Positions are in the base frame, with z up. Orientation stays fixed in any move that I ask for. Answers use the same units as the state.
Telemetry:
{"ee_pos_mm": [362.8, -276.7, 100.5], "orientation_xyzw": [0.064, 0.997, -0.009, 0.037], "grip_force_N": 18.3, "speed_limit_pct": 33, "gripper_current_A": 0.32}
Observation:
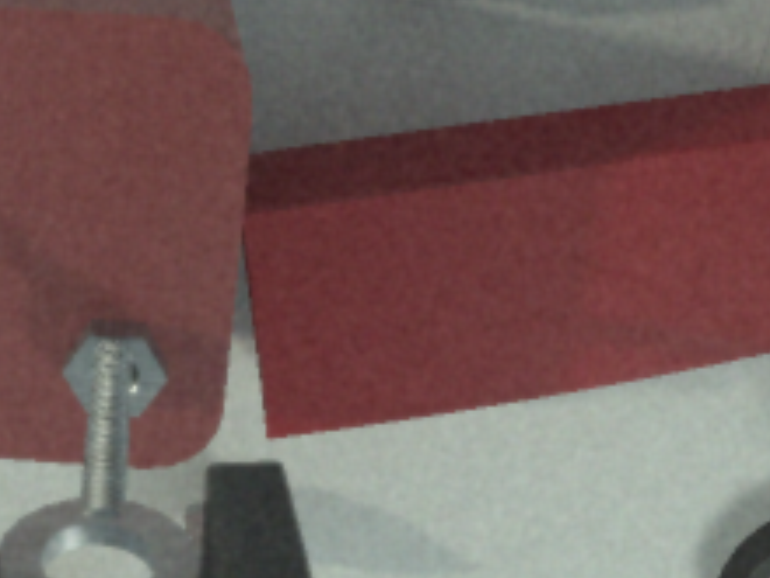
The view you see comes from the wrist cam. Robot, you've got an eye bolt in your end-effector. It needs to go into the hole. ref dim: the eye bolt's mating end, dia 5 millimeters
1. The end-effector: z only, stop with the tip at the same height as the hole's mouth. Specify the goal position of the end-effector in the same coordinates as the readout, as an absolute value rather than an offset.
[362.8, -276.7, 100.3]
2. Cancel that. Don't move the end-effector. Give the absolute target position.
[362.8, -276.7, 100.5]
